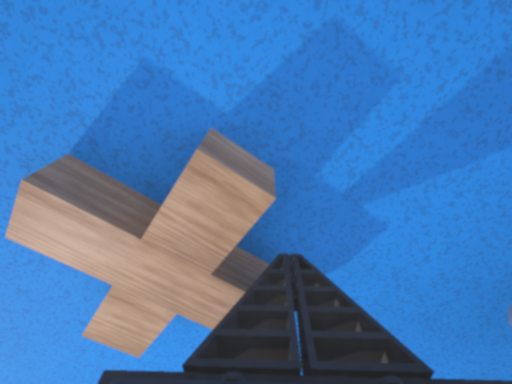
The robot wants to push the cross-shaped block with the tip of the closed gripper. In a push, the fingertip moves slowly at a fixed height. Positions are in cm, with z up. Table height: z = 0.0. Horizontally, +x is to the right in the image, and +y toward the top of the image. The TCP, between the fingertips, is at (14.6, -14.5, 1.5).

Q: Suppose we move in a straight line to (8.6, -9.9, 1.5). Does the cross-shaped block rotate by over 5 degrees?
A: Yes
